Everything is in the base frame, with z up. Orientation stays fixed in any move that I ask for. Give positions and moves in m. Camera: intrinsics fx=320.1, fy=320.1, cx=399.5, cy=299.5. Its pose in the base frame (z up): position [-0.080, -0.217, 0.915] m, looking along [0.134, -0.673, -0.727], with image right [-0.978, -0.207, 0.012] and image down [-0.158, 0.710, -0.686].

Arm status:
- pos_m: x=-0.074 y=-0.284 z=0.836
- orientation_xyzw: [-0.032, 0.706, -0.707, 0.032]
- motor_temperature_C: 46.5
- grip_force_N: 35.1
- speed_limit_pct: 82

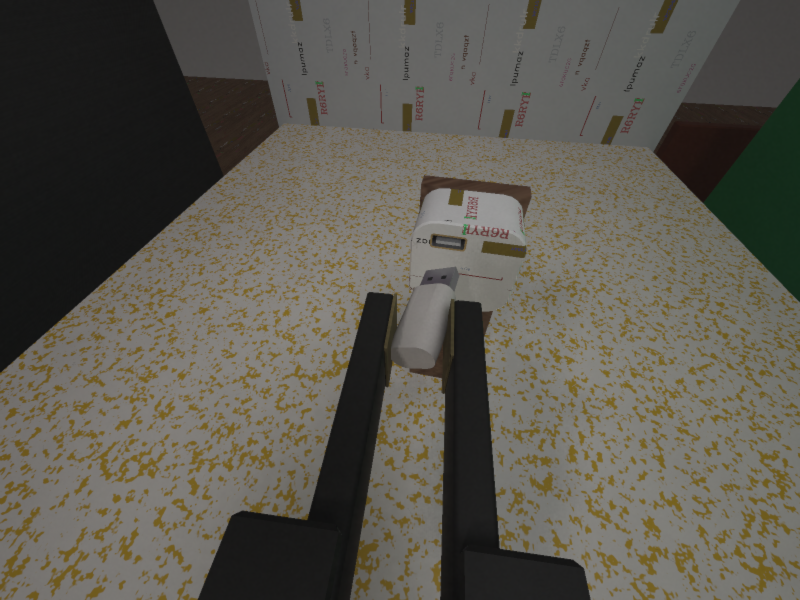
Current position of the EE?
x=-0.074 y=-0.284 z=0.836
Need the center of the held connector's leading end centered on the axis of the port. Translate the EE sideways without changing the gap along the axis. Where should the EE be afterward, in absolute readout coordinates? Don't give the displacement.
x=-0.074 y=-0.284 z=0.841
